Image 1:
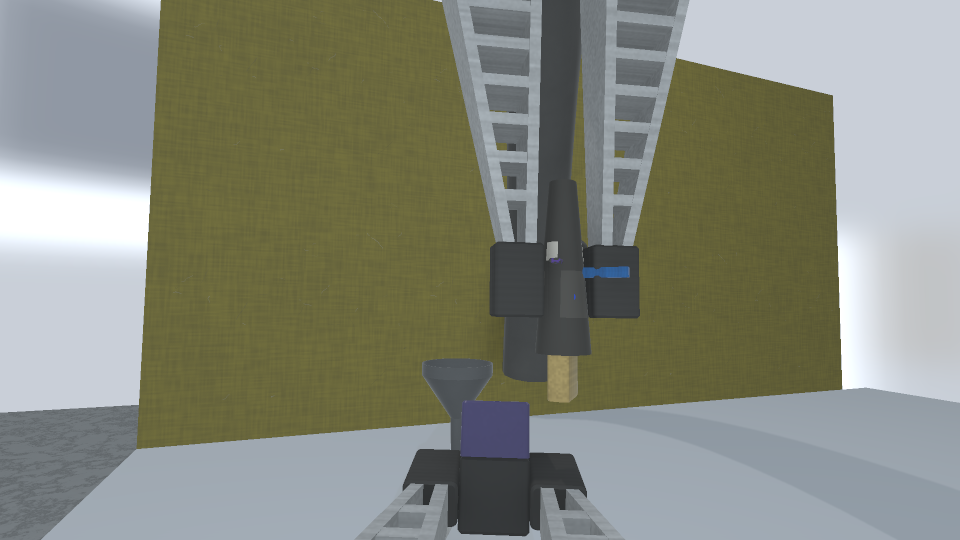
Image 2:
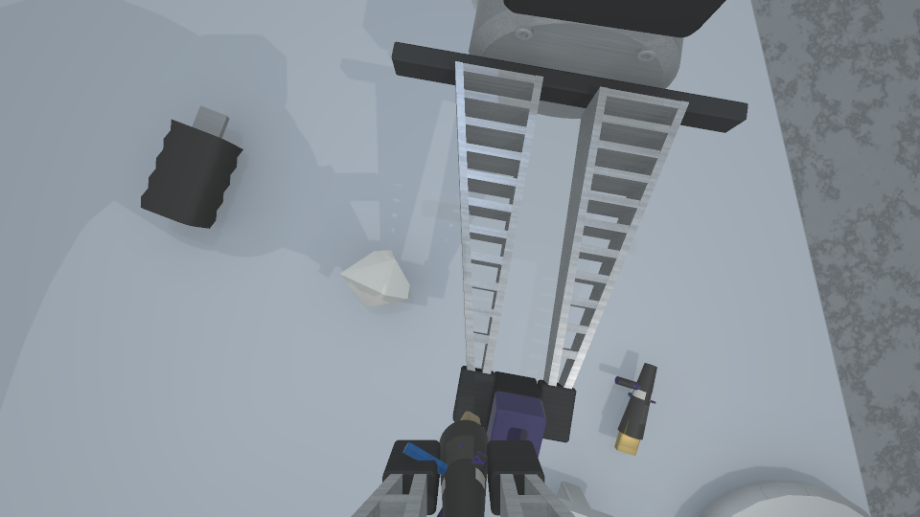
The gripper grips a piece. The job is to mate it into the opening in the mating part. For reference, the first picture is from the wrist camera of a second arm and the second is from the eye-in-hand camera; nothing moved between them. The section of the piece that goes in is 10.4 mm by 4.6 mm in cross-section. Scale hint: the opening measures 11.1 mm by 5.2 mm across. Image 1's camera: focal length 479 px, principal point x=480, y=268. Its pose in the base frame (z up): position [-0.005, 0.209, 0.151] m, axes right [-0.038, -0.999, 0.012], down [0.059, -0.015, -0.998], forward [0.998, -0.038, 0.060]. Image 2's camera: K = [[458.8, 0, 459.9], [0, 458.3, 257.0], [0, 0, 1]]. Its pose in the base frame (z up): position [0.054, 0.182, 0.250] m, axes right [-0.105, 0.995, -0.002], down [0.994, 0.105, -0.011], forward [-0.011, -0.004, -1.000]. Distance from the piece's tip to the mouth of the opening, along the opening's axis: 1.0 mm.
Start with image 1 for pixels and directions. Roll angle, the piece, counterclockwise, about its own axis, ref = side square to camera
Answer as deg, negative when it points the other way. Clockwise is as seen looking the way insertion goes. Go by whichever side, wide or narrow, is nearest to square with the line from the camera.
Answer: -13
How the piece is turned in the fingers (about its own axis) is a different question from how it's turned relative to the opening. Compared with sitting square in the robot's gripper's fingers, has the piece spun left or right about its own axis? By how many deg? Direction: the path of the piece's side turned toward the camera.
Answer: 31° left
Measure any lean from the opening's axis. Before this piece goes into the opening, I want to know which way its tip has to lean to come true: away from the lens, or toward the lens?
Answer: Toward the lens
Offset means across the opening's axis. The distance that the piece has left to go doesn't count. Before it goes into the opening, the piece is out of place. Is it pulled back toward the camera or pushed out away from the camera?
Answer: Pulled back
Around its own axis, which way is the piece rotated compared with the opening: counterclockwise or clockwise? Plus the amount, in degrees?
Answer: 20° clockwise
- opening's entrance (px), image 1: x=495, y=401
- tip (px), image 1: x=563, y=398
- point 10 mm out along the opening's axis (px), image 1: x=496, y=354
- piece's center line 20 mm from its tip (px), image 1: x=562, y=303
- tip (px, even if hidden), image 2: x=463, y=430
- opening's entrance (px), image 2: x=514, y=447
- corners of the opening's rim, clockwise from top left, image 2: x=509, y=426, x=528, y=430, x=520, y=467, x=501, y=463
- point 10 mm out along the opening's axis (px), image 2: x=517, y=471
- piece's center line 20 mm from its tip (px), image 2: x=463, y=466
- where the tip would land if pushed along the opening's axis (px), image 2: x=463, y=428
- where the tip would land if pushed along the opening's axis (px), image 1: x=563, y=403
